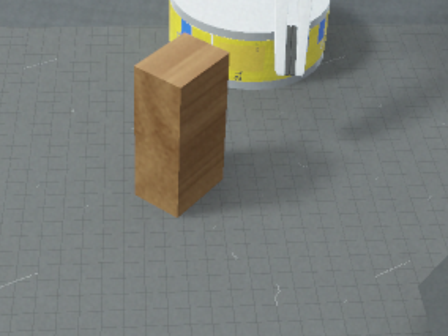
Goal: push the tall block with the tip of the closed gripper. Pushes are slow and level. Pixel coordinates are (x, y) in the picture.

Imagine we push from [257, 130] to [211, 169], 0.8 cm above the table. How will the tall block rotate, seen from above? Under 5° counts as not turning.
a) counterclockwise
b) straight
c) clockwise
c
